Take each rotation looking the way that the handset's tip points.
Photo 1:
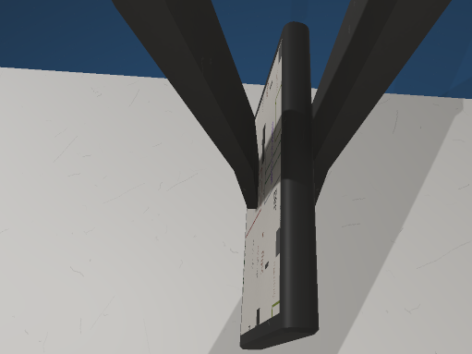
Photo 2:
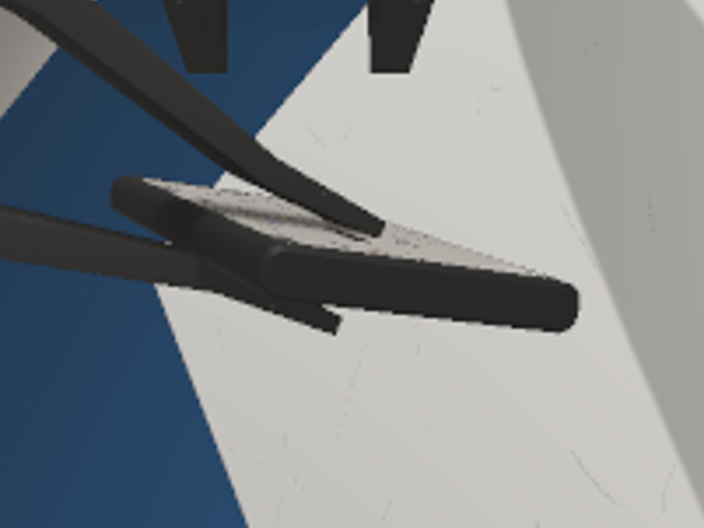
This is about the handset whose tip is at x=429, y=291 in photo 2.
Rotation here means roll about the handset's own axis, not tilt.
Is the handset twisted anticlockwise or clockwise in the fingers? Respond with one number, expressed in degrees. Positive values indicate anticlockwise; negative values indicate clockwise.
-15.9
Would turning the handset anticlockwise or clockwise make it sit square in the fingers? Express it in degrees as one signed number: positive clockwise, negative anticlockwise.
-15.9
